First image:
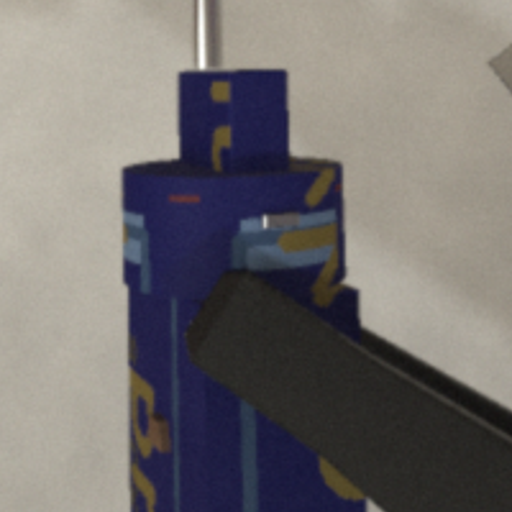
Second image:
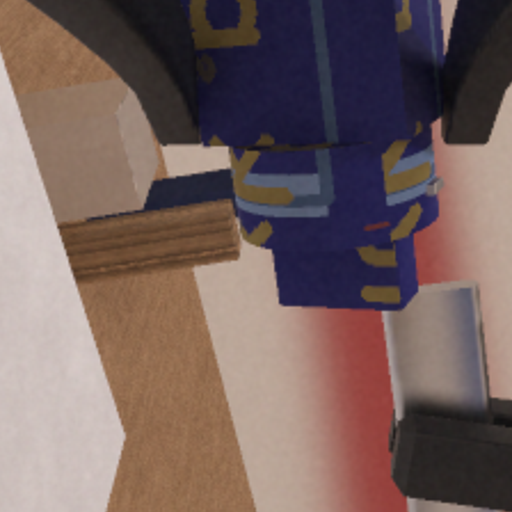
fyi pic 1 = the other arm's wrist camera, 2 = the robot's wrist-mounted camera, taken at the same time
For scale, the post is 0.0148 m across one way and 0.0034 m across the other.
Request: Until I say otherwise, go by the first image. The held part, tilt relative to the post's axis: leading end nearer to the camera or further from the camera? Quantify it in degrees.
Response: 1° further
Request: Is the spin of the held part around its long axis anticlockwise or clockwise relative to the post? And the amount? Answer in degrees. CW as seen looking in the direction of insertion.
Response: 22° clockwise
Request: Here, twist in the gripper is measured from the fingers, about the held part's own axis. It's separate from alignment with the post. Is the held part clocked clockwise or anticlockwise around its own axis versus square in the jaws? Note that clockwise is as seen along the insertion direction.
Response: clockwise
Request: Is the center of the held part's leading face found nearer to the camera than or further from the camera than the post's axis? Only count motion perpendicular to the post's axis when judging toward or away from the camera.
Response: further
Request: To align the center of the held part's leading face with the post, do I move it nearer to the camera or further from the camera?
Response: nearer
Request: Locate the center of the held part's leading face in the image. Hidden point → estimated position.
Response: [229, 70]
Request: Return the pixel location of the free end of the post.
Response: [209, 66]
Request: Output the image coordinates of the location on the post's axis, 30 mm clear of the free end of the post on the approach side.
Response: [213, 329]
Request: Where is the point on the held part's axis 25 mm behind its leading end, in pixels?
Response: [234, 269]
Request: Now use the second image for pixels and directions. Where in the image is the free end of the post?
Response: [429, 288]
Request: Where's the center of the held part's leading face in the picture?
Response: [348, 299]
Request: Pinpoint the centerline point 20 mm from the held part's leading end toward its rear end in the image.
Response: [333, 167]
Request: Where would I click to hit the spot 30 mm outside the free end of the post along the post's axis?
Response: [405, 89]
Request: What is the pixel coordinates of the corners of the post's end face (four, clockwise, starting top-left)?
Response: [380, 290], [476, 278], [479, 286], [380, 298]
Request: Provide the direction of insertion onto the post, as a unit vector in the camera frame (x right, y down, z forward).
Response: [0.14, 0.97, 0.22]
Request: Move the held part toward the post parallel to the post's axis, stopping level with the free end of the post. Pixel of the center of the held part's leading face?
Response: [349, 303]
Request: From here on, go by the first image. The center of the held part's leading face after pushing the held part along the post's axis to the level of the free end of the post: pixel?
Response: [229, 64]
